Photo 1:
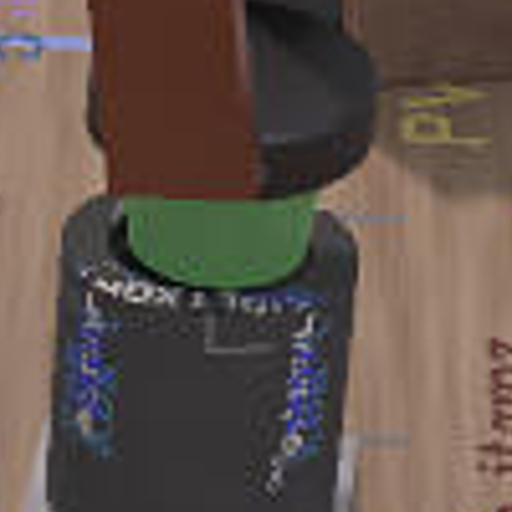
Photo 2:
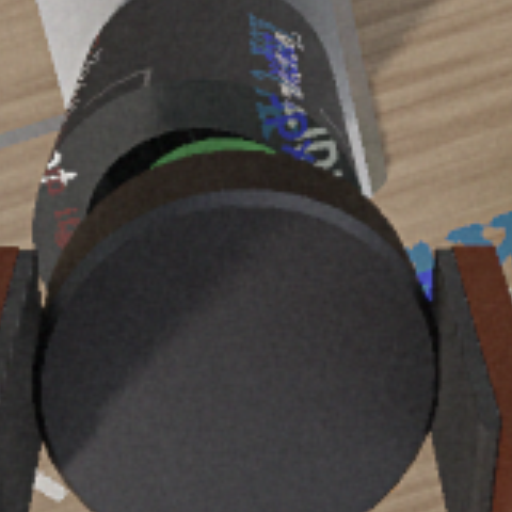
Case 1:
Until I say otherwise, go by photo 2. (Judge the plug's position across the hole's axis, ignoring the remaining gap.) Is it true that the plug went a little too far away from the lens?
No
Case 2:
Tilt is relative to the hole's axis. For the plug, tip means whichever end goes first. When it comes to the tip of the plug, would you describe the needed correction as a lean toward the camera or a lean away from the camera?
Toward
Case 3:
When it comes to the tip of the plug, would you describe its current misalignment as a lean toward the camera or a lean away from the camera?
Away
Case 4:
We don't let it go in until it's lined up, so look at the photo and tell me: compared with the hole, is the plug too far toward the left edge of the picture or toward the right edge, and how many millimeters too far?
Toward the right edge, 2.6 mm
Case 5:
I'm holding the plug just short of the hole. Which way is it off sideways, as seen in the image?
Right.
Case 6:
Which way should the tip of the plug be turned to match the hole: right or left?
Right
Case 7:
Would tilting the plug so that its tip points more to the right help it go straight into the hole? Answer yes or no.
yes
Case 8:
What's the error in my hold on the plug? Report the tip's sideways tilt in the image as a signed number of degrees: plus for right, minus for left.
-4°
